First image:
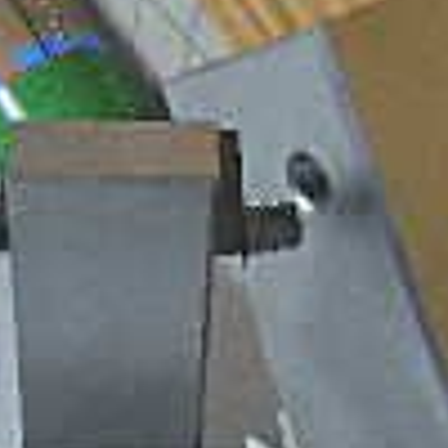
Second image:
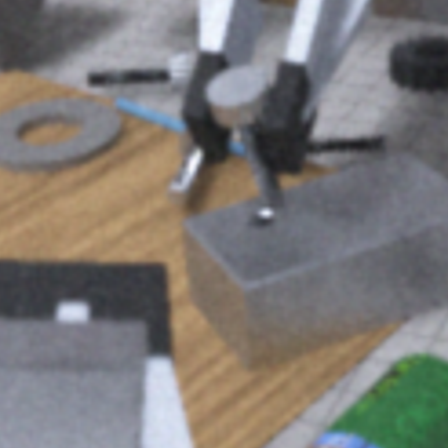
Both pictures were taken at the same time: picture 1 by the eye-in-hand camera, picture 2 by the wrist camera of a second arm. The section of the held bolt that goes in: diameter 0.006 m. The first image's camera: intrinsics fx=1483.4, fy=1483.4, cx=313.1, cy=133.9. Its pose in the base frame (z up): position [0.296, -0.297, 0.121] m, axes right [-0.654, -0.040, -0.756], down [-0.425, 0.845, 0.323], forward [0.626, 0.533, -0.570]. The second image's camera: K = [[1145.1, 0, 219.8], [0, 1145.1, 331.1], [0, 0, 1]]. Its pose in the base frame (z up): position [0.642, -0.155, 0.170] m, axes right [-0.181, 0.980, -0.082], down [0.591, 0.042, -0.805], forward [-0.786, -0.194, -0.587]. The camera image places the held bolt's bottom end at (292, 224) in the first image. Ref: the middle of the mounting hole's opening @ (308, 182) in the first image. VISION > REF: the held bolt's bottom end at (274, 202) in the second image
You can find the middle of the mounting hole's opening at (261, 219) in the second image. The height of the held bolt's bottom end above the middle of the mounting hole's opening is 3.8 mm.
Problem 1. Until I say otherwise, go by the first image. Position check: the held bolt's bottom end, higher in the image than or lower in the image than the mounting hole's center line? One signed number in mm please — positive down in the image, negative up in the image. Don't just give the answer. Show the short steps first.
Tip at (292, 224), mounting hole at (308, 182)
Gap along the axis ≈ 3.8 mm
Pushed straight in, it lands at (317, 212)
Its miss has a component of 30.7 px down in the image
Scale that way ≈ 8.66 px/mm
Offset = 30.7 / 8.66 = 3.5 mm
Answer: +3.5
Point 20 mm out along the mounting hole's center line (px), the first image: (167, 246)
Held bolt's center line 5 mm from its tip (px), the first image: (253, 229)
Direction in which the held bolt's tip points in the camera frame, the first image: [0.87, -0.09, 0.48]
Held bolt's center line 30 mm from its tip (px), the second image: (243, 106)
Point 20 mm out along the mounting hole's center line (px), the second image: (256, 146)
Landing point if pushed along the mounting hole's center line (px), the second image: (275, 215)
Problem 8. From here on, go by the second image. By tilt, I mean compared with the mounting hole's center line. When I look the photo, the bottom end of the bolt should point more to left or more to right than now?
left
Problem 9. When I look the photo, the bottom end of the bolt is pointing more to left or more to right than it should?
right
